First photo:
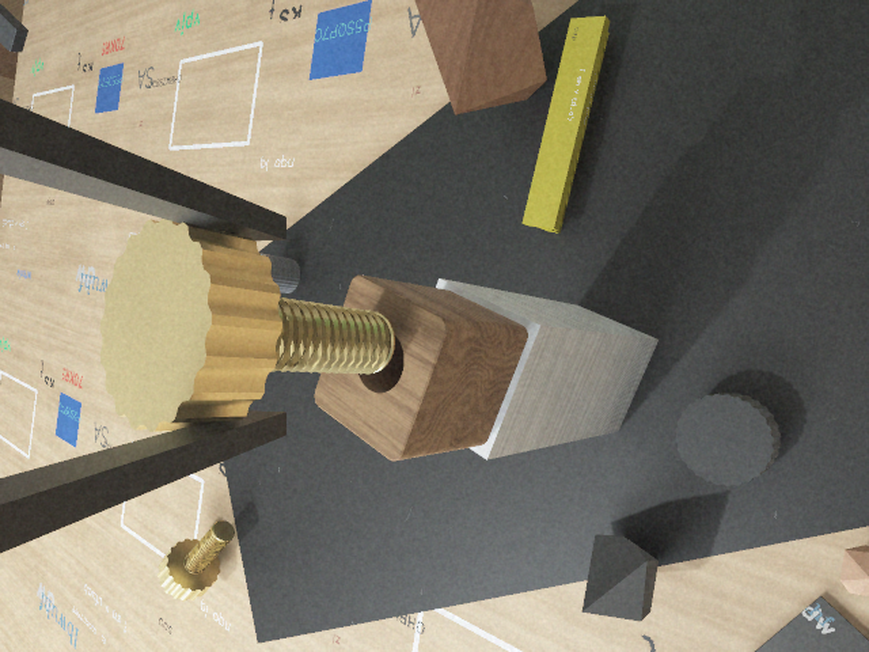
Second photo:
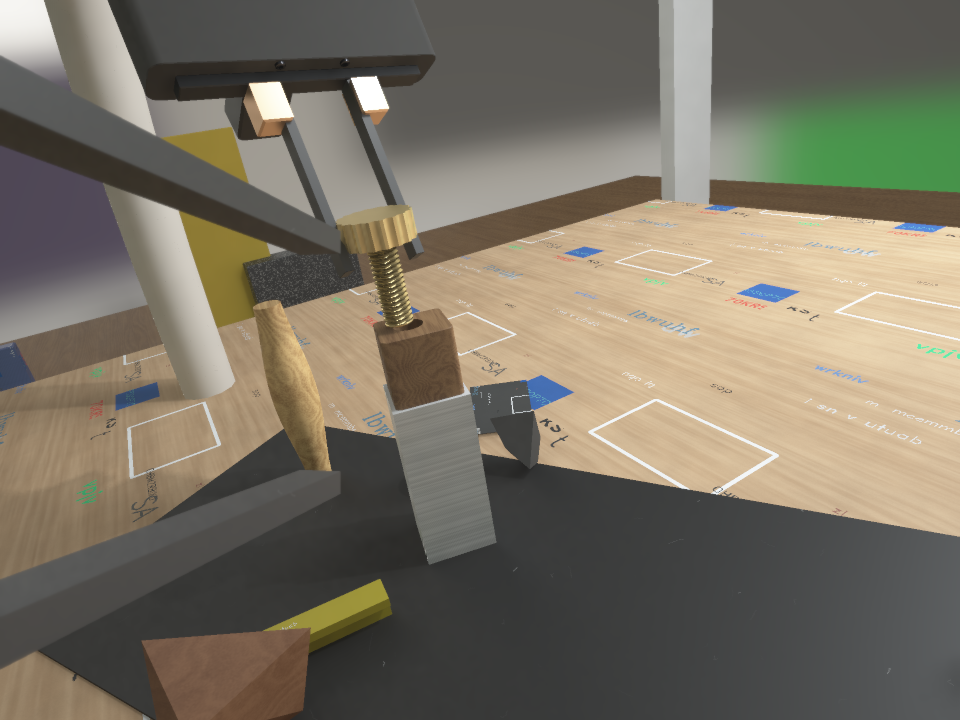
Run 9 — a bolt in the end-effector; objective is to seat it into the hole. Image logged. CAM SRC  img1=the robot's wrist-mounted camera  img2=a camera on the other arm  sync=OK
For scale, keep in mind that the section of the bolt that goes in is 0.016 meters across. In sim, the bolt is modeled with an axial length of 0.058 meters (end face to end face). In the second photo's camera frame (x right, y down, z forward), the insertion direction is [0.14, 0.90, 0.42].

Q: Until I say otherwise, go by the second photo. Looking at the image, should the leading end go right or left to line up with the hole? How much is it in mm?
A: right, 4.2 mm

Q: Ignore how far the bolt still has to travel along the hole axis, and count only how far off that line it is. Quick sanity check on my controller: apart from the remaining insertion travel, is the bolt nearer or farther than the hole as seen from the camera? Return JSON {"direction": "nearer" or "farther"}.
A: {"direction": "nearer"}

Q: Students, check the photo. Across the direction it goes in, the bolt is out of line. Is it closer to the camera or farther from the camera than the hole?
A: Closer

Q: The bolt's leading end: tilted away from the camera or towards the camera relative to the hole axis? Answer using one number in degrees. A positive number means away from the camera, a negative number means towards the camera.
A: +1

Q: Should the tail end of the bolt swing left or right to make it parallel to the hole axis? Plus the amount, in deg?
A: right, 1°
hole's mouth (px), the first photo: (379, 360)
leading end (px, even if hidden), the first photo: (373, 342)
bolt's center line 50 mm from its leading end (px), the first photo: (190, 326)
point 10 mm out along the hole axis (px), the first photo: (351, 360)
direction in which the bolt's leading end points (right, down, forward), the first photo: [0.61, 0.08, 0.79]
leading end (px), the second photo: (399, 322)
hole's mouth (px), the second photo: (408, 324)
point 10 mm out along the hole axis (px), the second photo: (404, 307)
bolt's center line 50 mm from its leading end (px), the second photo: (376, 229)
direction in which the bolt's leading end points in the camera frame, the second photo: [0.16, 0.89, 0.43]
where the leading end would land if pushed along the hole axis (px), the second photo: (400, 327)
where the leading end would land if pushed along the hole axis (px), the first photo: (381, 343)
